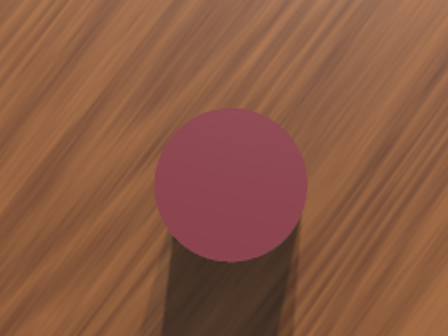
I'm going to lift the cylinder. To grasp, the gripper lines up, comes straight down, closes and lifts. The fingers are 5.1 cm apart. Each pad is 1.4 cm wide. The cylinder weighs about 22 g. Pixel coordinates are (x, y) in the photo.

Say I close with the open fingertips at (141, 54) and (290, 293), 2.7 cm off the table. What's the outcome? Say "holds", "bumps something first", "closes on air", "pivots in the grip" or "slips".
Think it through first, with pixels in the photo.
Way in: clear.
The fingers overlap it by 2.3 cm from their tips.
Width at the pads: 2.4 cm
Once gripped, the pads press on it head-on.
Weight: about 22 g
Center of mass: (236, 190), 0.1 cm horizontally from the middle of where it's gripped
The pads can hold that.
Answer: holds
